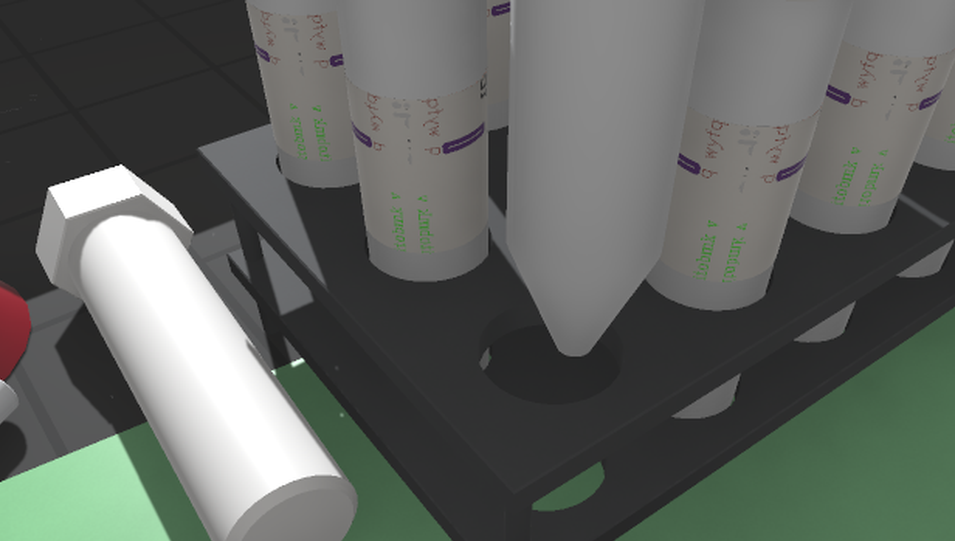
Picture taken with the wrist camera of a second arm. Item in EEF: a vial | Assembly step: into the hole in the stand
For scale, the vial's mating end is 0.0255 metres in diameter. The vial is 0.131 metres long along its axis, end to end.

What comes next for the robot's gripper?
Swing the vial's tail end 4° to the near side, pivoting on its leading end. Shift the vial 4.2 mm left and 1.3 mm to the far side. Then guide it straight in.

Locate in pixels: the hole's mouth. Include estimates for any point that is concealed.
(550, 349)

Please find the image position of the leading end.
(573, 345)

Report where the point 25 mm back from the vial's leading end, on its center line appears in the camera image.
(585, 227)

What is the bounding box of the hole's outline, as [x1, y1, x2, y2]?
[477, 301, 624, 404]

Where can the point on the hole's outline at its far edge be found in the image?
(555, 301)

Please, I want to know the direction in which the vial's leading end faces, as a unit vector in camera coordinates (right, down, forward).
[-0.01, 0.74, 0.68]

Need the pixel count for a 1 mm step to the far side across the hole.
3.8

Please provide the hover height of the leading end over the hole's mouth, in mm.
2.9

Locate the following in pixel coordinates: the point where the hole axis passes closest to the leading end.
(551, 338)

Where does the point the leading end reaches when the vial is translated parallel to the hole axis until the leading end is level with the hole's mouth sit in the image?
(572, 356)

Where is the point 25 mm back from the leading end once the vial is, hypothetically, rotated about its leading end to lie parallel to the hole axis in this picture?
(584, 233)

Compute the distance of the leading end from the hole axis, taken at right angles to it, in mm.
4.4
